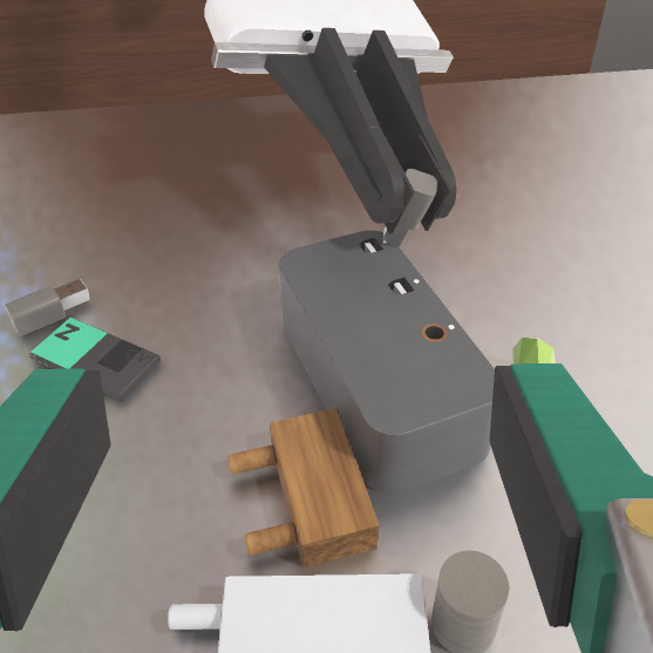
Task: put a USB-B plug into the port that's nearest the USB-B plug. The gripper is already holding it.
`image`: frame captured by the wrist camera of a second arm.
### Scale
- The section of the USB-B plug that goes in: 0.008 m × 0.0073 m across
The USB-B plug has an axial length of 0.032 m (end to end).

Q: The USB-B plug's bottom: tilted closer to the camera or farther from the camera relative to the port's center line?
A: Farther

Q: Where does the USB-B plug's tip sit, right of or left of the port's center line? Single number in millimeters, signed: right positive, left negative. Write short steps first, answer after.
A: Bottom at (391, 237), port at (370, 245)
Gap along the axis ≈ 1.6 mm
Pushed straight in, it lands at (391, 240)
Its miss has a component of 20.6 px right
Scale that way ≈ 2.49 px/mm
Offset = 20.6 / 2.49 = 8.3 mm
Answer: +8.3

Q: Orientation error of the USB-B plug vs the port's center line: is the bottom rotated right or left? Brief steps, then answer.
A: Bottom at (391, 237)
30 mm back along its center line: (419, 185)
If it were straight, that would be at (395, 173)
The difference has a component of 24.5 px right
At about 2.68 px/mm, that's 24.5 / 2.68 = 9.1 mm
Its back end leans asin(9.1 / 30) = 18° that way, so its bottom points left
Answer: Left

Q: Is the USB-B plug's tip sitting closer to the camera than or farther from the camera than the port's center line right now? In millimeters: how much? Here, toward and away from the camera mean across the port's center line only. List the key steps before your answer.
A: Bottom at (391, 237), port at (370, 245)
Gap along the axis ≈ 1.6 mm
Pushed straight in, it lands at (391, 240)
Its miss has a component of 6.2 px farther from the camera
Scale that way ≈ 1.53 px/mm
Offset = 6.2 / 1.53 = 4.1 mm
Answer: 4.1 mm farther

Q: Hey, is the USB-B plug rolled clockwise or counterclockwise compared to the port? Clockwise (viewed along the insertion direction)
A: Clockwise

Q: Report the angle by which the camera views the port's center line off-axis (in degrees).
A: 52

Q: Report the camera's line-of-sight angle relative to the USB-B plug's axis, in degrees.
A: 47

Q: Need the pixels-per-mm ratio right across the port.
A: 2.5
